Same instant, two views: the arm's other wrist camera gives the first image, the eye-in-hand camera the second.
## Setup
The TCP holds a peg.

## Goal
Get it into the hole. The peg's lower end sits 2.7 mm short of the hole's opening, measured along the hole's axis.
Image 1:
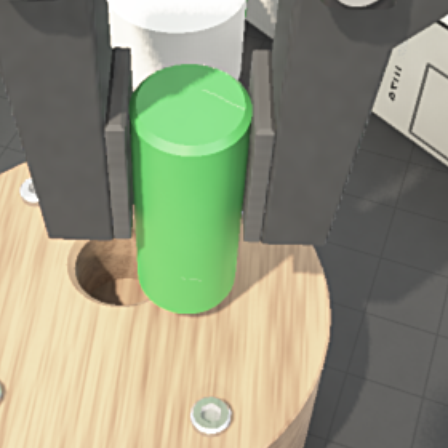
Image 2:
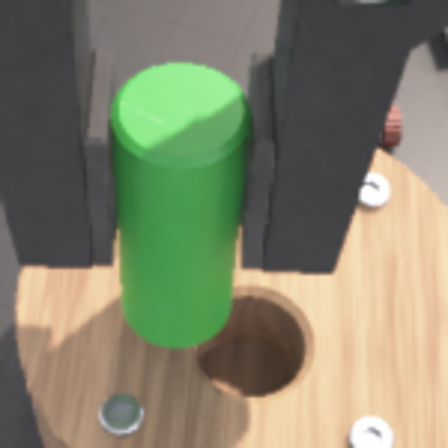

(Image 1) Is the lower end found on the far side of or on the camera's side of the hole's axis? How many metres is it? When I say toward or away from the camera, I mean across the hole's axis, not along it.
0.0047 m to the camera's side

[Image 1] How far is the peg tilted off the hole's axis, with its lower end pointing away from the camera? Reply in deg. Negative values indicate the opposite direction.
4.4

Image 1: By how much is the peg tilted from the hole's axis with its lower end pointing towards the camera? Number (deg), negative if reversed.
-4.4

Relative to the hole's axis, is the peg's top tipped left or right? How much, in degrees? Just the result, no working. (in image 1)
0.1 degrees left

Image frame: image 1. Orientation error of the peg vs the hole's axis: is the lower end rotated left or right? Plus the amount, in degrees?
0.1 degrees right
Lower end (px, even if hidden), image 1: (186, 274)
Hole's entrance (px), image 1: (122, 261)
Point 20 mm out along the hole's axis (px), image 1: (116, 173)
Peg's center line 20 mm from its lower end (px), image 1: (188, 193)
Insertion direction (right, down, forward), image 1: [-0.02, 0.66, 0.75]
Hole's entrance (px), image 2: (250, 341)
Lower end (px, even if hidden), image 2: (176, 302)
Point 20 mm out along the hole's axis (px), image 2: (263, 267)
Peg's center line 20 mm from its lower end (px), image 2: (178, 211)
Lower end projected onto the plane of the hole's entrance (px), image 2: (176, 312)
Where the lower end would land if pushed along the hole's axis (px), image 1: (186, 284)
